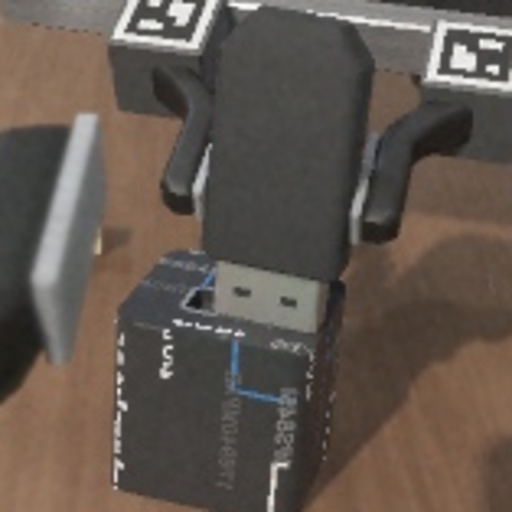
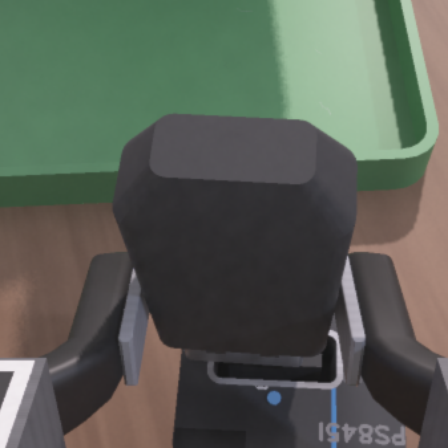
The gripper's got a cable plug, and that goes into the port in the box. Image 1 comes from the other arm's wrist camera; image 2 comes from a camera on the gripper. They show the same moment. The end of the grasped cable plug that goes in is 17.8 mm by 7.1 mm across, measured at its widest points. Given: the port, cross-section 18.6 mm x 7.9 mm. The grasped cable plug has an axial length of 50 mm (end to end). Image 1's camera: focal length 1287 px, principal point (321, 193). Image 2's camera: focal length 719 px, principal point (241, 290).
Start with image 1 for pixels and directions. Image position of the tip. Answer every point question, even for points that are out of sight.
(268, 315)
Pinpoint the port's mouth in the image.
(244, 307)
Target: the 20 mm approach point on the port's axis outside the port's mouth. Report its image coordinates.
(252, 197)
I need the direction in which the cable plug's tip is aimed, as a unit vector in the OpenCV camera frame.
[-0.11, 0.94, 0.33]
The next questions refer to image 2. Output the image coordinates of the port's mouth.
(275, 356)
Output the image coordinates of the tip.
(245, 342)
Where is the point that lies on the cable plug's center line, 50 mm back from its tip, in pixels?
(233, 149)
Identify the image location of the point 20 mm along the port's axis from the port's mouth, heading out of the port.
(280, 297)
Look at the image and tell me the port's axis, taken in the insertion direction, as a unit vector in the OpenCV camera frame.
[0.01, 0.46, 0.89]
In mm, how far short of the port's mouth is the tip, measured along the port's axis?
0.4 mm
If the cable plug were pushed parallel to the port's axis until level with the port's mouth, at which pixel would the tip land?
(245, 343)
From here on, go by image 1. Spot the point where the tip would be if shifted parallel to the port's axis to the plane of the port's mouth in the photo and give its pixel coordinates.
(268, 318)
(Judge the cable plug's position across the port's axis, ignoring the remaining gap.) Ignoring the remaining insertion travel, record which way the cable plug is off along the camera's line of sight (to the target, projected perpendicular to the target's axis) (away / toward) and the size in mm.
Toward, 3.0 mm
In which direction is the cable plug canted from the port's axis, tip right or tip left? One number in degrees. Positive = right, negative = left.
-1
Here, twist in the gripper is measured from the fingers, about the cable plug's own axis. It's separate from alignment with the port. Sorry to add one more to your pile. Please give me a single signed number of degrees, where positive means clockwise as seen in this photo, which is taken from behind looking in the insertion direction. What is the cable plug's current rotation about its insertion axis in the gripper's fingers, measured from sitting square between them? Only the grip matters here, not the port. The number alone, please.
5
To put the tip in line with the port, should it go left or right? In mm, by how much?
Left, 4.1 mm
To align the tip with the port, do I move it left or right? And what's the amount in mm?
Left, 4.1 mm
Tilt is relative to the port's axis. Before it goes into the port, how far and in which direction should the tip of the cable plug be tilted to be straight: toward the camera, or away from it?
3° away from the camera
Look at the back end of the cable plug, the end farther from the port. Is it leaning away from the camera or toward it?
Away
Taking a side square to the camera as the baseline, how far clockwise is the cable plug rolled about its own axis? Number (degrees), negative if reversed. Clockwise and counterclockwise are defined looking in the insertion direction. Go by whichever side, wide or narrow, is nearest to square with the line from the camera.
14
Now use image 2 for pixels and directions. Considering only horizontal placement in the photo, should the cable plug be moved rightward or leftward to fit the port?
It should be moved rightward.
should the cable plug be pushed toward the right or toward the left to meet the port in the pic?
toward the right
